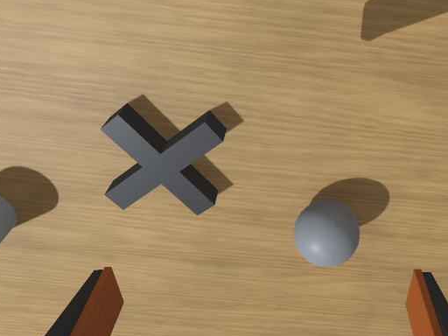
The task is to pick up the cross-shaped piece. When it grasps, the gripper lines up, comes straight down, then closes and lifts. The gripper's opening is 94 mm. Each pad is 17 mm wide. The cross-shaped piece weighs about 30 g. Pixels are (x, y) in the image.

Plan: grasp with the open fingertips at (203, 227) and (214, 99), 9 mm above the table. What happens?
It's held firmly, and lifts cleanly.
